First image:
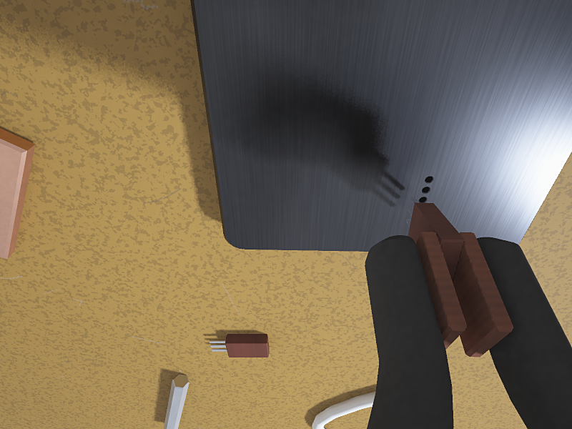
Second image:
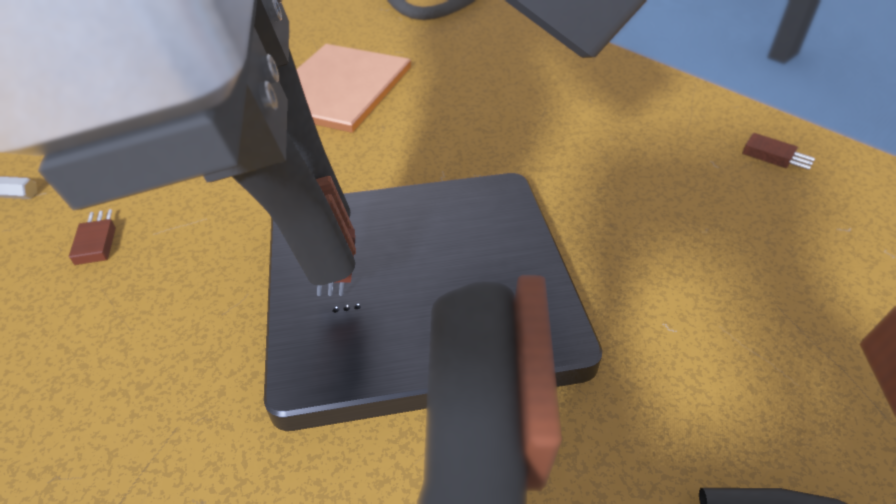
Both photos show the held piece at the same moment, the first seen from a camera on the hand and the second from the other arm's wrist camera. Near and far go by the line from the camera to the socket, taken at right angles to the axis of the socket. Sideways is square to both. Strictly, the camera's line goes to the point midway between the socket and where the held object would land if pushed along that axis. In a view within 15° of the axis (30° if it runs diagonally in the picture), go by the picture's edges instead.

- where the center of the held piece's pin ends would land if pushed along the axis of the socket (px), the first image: (407, 203)
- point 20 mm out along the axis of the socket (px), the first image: (462, 260)
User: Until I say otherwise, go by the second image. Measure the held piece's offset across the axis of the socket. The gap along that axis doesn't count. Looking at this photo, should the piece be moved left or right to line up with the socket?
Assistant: It should be moved right.
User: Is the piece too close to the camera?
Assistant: No.
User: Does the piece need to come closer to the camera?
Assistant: Yes.
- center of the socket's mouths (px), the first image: (426, 190)
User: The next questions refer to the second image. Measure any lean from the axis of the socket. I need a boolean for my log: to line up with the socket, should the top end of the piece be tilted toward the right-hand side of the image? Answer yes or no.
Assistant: no
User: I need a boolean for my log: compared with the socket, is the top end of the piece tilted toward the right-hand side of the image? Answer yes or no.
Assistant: yes
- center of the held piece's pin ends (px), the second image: (330, 294)
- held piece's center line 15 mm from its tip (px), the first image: (436, 248)
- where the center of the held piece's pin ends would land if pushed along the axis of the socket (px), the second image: (331, 300)
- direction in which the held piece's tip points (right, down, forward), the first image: [0.02, -0.45, 0.89]
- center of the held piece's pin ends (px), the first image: (410, 209)
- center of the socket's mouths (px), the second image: (346, 308)
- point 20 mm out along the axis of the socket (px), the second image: (334, 247)
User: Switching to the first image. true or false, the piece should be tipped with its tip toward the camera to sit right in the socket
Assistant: true
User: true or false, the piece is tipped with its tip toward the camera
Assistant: false
